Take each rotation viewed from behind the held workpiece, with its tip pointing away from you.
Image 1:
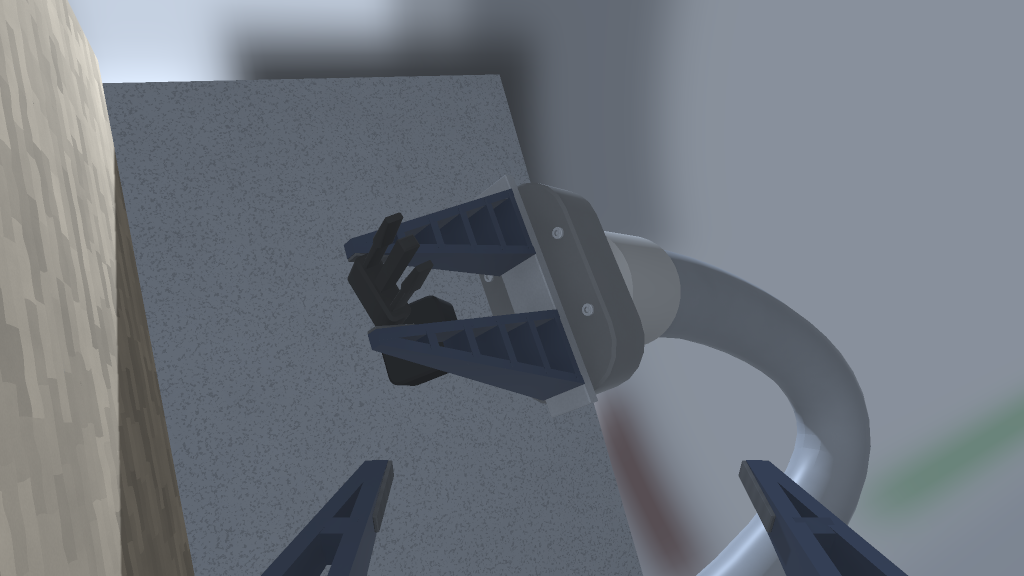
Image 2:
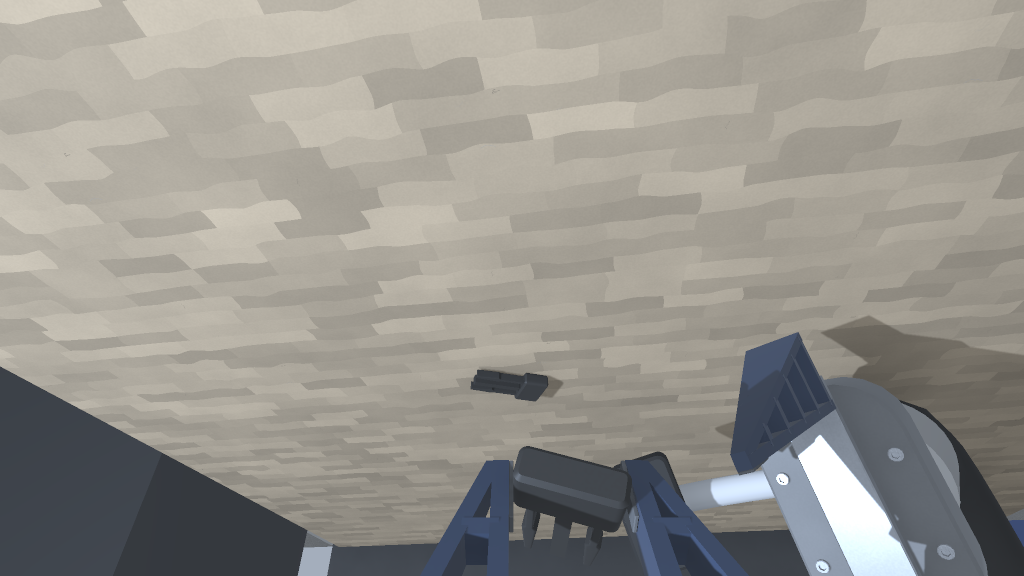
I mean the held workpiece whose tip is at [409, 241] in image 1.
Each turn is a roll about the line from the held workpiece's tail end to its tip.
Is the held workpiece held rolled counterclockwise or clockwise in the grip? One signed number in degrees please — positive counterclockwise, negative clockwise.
-16
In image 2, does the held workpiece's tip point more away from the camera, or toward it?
Away
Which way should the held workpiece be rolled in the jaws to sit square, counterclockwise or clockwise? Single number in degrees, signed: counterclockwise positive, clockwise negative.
+16
